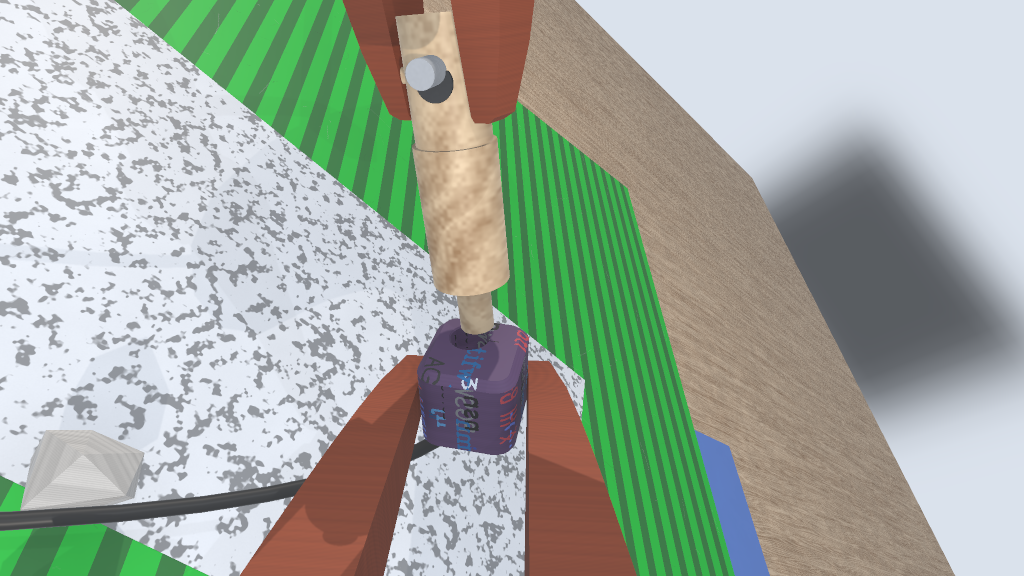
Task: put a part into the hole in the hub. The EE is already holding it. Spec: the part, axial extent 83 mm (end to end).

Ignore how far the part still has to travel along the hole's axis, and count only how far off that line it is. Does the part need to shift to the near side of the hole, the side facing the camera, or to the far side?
near
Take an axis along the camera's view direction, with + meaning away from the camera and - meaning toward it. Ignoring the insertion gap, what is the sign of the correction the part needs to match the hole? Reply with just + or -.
-
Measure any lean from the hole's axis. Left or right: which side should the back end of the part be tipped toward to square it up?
Right
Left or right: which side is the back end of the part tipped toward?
Left
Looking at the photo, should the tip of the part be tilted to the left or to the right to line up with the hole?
To the left.
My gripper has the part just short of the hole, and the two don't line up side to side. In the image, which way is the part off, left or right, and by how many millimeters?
Right, 2.5 mm
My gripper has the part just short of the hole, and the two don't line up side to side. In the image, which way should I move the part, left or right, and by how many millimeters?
Left, 2.5 mm
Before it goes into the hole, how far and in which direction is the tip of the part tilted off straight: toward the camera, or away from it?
6° toward the camera
